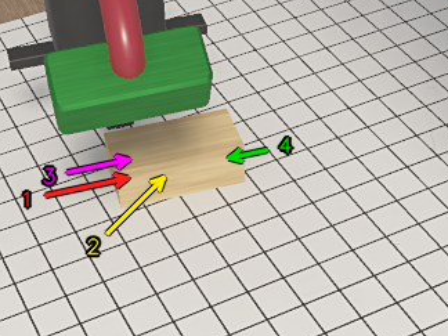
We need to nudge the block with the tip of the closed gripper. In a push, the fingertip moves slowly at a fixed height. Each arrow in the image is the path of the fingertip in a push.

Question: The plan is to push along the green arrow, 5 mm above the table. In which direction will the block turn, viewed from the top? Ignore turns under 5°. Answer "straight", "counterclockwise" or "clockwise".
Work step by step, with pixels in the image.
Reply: The push goes from [266, 150] to [229, 157].
In the image, it goes mostly left.
The center of mass is at [174, 157]. Projected to the push's height, it's at [175, 168].
The push's line passes through the center of mass.
Pushing left, through the center of mass, slides it with almost no turn.
Answer: straight
